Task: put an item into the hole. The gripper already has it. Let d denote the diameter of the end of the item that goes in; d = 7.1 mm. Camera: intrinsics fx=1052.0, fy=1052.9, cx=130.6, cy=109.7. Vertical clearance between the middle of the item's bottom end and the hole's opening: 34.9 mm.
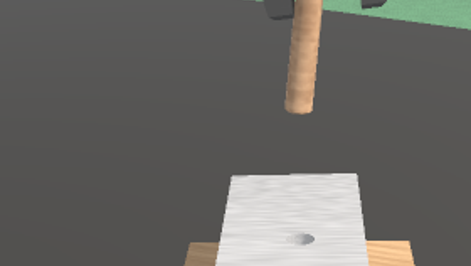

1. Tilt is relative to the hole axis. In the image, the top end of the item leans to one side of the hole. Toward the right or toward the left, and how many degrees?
Toward the right, 7°

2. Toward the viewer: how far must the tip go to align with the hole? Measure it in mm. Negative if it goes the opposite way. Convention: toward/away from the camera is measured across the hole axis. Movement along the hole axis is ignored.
5

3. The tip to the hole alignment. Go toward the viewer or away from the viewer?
Toward
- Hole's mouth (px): [300, 239]
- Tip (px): [298, 110]
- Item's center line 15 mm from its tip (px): [303, 55]
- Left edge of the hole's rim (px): [286, 239]
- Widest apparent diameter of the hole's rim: 28 px
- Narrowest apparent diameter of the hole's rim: 12 px
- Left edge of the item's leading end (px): [286, 109]
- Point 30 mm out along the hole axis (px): [296, 134]
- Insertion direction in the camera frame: [0.08, 0.95, 0.29]
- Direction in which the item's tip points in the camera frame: [-0.05, 0.96, 0.29]
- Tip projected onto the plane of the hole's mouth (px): [302, 232]
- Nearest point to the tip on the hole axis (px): [296, 116]
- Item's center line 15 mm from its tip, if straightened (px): [296, 55]
